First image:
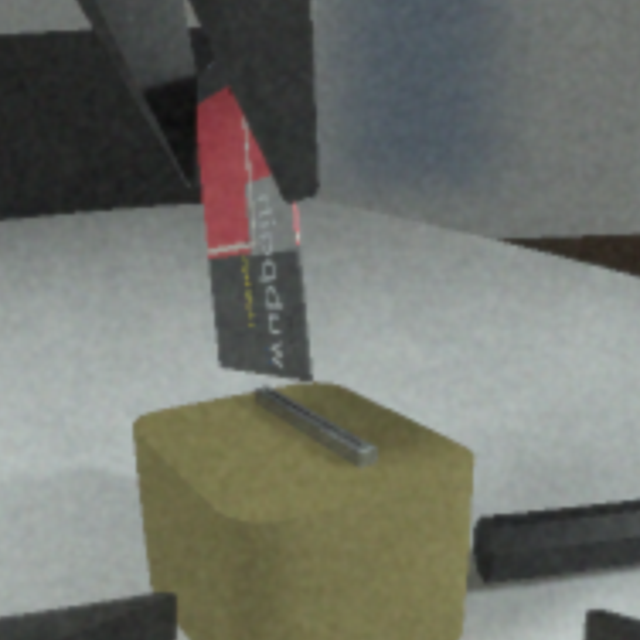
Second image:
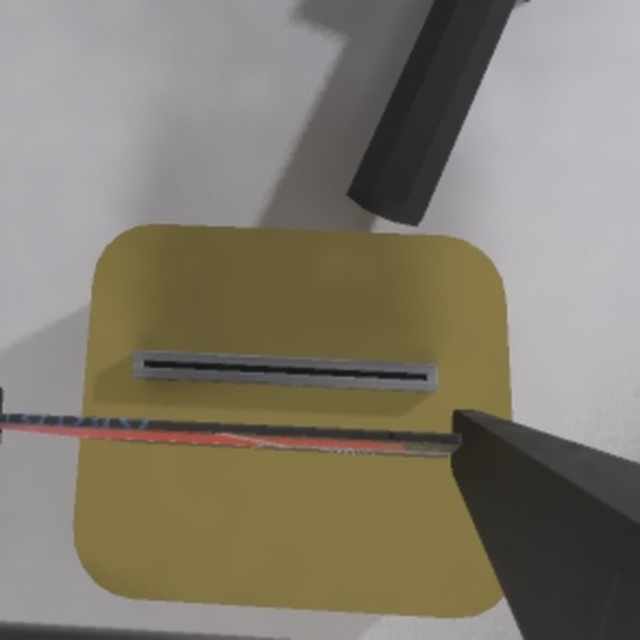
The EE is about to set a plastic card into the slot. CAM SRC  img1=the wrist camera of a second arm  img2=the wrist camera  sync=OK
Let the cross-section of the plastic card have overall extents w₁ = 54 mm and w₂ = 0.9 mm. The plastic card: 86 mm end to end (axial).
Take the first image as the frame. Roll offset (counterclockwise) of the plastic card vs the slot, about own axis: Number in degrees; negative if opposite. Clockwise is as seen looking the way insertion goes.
0
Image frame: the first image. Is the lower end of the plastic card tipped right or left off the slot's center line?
right
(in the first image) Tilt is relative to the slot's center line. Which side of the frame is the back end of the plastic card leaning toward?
Left
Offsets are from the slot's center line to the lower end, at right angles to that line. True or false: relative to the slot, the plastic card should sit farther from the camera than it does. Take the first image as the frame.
True
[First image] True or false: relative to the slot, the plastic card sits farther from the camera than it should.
False
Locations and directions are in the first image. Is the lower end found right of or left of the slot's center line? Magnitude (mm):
12.6 mm left
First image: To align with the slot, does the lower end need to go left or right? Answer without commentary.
right
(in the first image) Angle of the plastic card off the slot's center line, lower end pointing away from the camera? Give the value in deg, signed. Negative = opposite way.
-10
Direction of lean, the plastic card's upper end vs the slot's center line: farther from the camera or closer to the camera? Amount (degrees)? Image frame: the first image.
10 degrees farther
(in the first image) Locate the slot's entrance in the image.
x=309, y=414
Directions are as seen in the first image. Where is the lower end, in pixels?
x=261, y=374
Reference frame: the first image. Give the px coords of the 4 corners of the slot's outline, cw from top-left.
x=264, y=389, x=268, y=389, x=363, y=444, x=359, y=445
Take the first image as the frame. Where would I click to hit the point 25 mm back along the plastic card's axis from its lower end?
x=251, y=278
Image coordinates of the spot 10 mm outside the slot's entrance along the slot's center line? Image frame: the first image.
x=308, y=380
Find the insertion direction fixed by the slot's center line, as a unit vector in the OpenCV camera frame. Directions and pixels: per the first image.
[0.00, 0.95, 0.31]
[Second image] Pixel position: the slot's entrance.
x=284, y=370
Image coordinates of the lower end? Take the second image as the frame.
x=285, y=447
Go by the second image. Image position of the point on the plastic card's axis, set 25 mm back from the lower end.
x=263, y=443
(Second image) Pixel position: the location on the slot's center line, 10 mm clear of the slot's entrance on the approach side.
x=286, y=366
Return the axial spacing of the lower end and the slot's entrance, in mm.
14.0
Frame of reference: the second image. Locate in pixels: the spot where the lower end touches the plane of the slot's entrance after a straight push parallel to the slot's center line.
x=281, y=447
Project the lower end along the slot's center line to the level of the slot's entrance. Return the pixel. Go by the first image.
x=263, y=424
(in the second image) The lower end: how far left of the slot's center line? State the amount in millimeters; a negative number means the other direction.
0.9
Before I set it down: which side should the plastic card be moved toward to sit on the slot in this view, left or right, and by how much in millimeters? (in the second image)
Right, 0.9 millimeters
